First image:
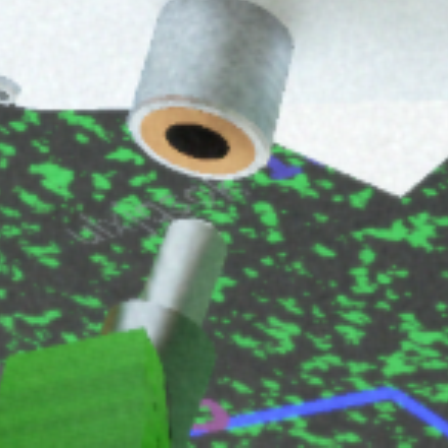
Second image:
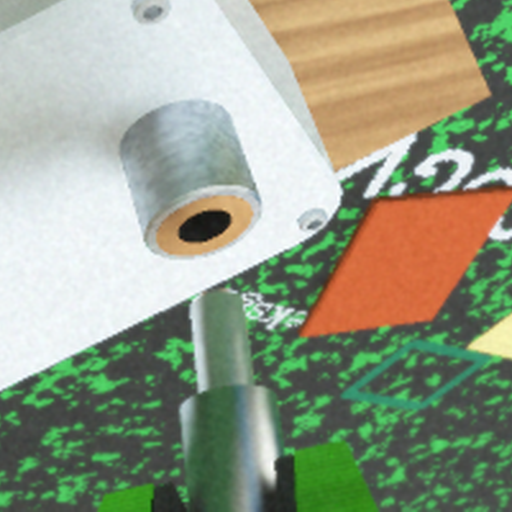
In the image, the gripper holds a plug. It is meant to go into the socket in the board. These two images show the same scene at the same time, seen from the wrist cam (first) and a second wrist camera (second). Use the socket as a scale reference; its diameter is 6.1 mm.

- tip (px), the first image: (200, 233)
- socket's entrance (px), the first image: (197, 141)
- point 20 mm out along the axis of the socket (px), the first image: (142, 348)
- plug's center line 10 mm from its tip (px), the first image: (163, 329)
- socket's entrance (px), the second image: (204, 226)
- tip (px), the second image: (216, 296)
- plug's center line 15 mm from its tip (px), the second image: (233, 447)
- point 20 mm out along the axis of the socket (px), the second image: (260, 398)
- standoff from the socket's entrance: 10 mm
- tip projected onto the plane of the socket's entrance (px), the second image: (191, 216)
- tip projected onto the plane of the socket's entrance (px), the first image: (224, 138)
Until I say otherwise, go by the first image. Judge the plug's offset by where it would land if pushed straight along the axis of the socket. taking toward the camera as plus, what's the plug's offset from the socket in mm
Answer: +2 mm
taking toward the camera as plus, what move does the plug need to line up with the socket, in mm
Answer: -2 mm
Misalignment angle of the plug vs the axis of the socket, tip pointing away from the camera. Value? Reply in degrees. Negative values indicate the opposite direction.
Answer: 9.1
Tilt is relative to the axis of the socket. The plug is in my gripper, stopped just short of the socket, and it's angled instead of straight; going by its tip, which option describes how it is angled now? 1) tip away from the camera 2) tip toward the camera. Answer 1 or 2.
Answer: 1
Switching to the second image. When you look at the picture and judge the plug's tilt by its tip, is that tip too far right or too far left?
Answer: The tip is too far right.
